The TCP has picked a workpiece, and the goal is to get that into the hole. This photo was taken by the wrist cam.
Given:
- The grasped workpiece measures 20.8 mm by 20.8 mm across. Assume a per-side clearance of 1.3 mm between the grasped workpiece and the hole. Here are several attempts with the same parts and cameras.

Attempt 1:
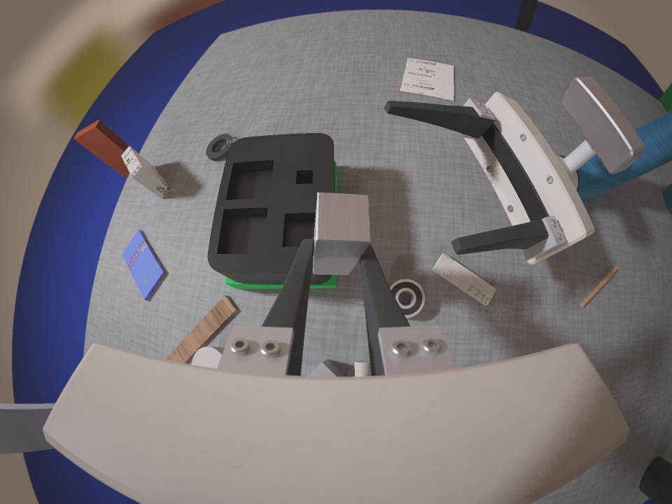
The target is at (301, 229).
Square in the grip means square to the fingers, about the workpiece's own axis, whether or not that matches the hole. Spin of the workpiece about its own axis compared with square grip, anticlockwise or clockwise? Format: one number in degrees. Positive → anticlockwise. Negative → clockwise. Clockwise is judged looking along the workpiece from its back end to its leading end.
0

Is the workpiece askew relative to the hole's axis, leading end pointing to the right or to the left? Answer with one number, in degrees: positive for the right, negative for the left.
-6

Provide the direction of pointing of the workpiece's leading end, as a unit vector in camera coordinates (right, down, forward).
[-0.10, 0.30, 0.95]

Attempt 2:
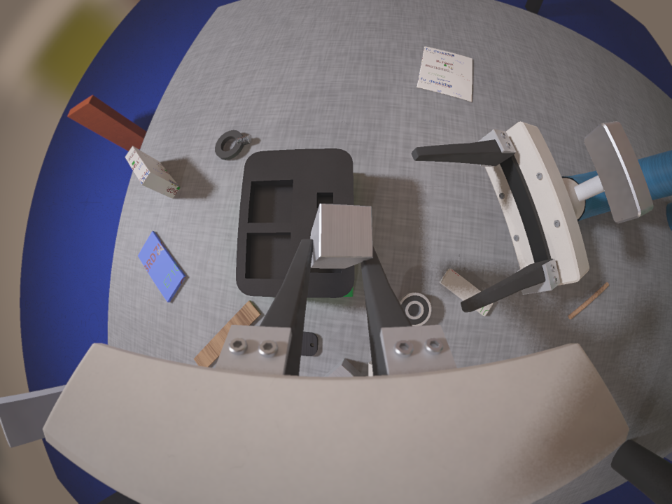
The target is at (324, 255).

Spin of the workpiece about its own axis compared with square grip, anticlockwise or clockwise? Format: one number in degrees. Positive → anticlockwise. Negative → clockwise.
0

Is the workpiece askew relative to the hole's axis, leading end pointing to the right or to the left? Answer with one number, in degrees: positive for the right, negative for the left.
-9

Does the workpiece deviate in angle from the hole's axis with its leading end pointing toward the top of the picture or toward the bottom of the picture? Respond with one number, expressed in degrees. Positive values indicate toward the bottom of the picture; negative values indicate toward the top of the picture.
0

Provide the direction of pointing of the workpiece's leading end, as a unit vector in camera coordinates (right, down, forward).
[-0.16, 0.13, 0.98]

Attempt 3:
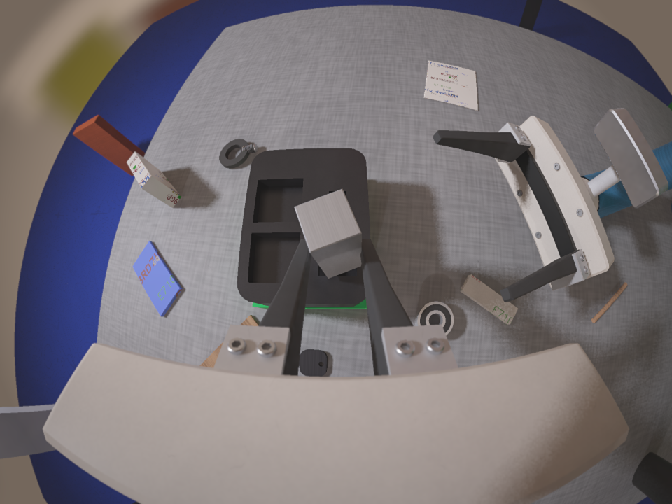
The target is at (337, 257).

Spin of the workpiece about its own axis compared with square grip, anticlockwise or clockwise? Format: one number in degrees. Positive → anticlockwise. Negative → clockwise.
20

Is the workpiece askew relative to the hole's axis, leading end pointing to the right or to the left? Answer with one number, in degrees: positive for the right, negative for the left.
5

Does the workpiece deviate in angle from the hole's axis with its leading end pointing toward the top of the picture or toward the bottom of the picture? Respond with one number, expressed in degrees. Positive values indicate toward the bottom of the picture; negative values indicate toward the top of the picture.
0

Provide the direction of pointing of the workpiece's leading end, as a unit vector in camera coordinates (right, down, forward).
[0.09, 0.26, 0.96]

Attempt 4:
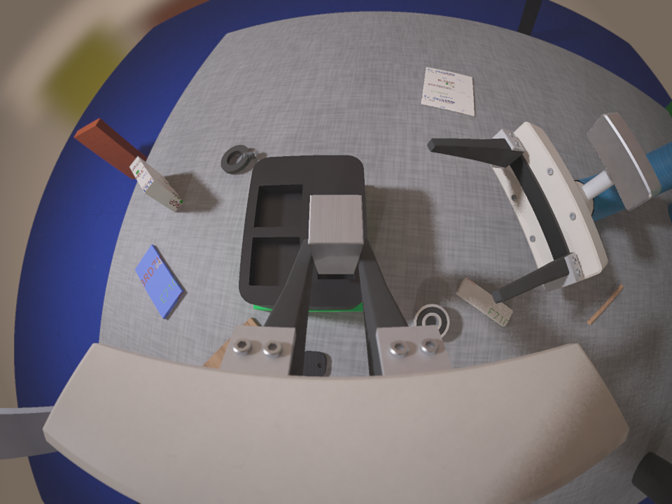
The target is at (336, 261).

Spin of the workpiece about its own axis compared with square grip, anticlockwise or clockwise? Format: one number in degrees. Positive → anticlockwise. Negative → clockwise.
0

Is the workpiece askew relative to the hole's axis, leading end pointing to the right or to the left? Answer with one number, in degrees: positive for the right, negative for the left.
0

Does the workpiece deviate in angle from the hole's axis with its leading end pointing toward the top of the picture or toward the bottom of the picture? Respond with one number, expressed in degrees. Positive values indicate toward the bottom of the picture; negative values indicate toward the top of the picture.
0

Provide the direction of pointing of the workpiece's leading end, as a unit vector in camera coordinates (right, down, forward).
[0.00, 0.27, 0.96]

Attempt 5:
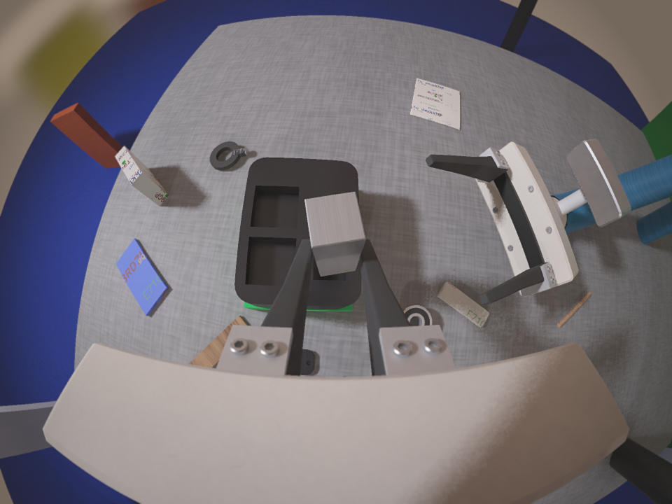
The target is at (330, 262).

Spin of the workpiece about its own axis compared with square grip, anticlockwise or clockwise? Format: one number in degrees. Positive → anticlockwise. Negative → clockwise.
10

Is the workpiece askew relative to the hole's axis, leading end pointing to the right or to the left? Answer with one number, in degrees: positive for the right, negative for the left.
7

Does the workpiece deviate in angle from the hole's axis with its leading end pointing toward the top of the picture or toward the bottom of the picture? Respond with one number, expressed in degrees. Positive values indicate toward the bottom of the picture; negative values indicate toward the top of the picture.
0

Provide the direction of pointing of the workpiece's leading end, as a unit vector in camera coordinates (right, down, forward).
[0.00, 0.27, 0.96]

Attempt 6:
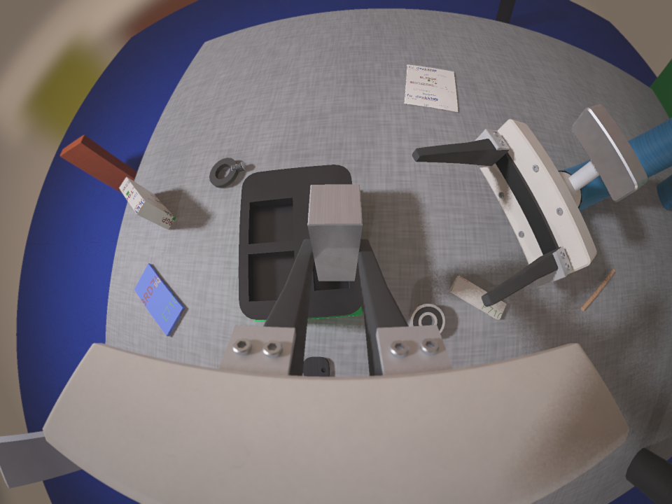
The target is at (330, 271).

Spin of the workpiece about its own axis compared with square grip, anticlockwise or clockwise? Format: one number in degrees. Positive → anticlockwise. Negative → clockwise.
0

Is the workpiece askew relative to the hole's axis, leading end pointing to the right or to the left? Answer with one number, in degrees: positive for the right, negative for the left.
1

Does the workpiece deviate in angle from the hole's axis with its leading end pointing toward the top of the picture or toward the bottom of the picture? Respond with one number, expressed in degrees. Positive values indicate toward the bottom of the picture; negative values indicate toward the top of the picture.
13

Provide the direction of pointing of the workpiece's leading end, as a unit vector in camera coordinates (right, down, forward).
[0.01, 0.46, 0.89]

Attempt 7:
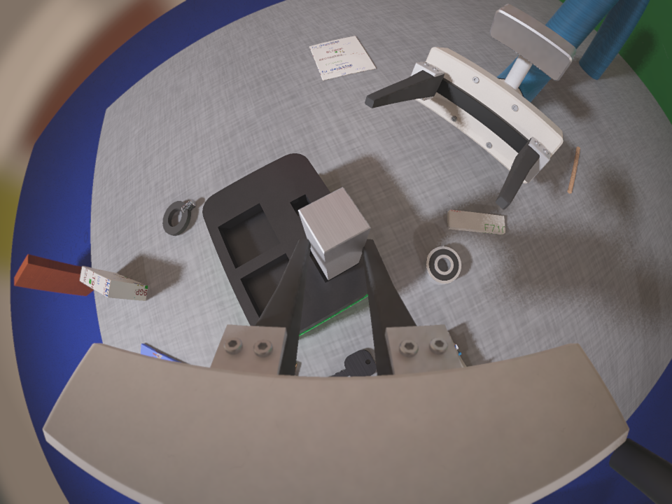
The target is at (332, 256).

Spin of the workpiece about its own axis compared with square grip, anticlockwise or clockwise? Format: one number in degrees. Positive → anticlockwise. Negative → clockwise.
30

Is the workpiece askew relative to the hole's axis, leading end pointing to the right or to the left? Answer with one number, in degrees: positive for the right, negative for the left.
0

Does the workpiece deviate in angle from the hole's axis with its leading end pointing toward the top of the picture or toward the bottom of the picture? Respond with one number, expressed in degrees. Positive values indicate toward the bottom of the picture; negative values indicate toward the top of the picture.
0

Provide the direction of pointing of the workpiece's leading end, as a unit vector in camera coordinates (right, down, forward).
[0.00, 0.27, 0.96]

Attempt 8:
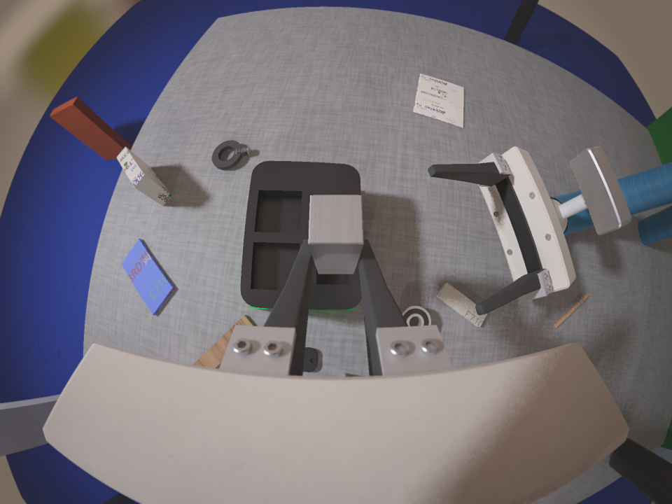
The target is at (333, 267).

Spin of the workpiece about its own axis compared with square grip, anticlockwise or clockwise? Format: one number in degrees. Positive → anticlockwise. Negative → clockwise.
0

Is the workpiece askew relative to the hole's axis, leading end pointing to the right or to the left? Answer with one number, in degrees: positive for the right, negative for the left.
7

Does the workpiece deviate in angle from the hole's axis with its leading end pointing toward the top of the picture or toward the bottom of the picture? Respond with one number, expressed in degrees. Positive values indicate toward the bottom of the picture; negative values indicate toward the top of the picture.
3

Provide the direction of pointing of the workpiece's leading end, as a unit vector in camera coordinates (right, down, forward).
[0.00, 0.27, 0.96]
